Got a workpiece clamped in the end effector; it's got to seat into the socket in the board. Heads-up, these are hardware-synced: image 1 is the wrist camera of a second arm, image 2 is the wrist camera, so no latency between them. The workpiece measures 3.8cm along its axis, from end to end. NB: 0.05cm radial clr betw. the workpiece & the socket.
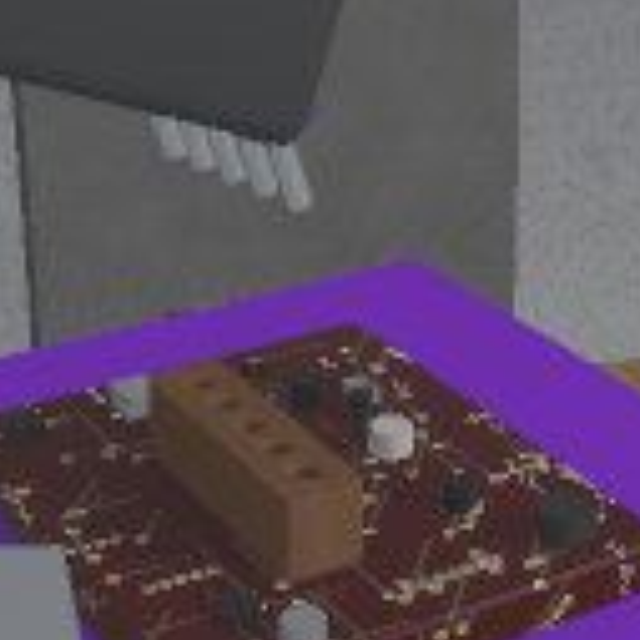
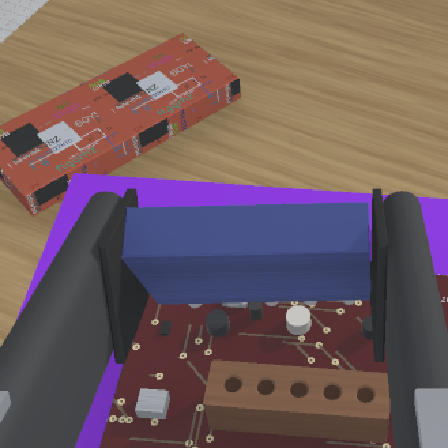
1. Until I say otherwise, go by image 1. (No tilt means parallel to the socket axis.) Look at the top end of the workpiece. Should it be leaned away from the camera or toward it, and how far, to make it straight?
Away from the camera, 7 degrees
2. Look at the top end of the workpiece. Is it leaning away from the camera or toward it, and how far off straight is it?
Toward the camera, 7 degrees
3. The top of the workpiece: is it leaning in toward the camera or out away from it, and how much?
In toward the camera, 7 degrees
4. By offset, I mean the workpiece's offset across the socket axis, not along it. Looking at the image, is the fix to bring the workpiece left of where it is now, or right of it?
The fix is to bring it right.
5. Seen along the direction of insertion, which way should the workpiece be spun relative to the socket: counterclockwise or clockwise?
It should be spun clockwise.
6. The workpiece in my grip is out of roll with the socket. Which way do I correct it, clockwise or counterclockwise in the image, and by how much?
Clockwise, by 5°.
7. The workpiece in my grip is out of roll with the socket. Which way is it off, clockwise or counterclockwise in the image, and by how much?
Counterclockwise, by 5°.
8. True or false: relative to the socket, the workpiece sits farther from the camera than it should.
True
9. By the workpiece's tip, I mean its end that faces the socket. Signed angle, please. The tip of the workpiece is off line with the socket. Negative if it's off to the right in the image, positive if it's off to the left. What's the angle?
-16°
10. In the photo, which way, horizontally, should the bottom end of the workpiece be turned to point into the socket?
Left
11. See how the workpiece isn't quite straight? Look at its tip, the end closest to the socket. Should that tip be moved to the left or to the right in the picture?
Left
